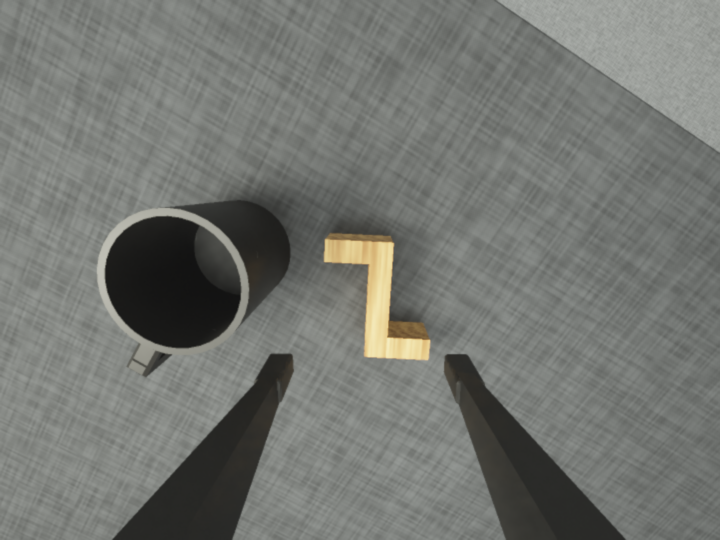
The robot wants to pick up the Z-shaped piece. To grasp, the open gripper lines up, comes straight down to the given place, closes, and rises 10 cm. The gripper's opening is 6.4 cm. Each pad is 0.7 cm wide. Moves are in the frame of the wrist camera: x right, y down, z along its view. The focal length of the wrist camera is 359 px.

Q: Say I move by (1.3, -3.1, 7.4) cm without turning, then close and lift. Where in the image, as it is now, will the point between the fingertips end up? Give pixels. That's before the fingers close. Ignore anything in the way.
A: (386, 283)

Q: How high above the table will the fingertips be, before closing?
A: 3.6 cm

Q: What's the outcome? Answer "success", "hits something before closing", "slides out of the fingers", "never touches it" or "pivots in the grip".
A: never touches it

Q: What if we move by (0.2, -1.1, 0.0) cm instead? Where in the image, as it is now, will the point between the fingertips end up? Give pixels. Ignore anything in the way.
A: (373, 338)

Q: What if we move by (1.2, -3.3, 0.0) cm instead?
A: (397, 285)

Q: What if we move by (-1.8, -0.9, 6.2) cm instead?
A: (336, 321)

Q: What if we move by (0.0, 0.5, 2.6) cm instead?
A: (367, 361)

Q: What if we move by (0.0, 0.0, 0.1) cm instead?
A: (368, 362)

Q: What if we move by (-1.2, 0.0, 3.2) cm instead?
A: (343, 347)

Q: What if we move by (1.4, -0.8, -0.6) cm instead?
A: (402, 348)
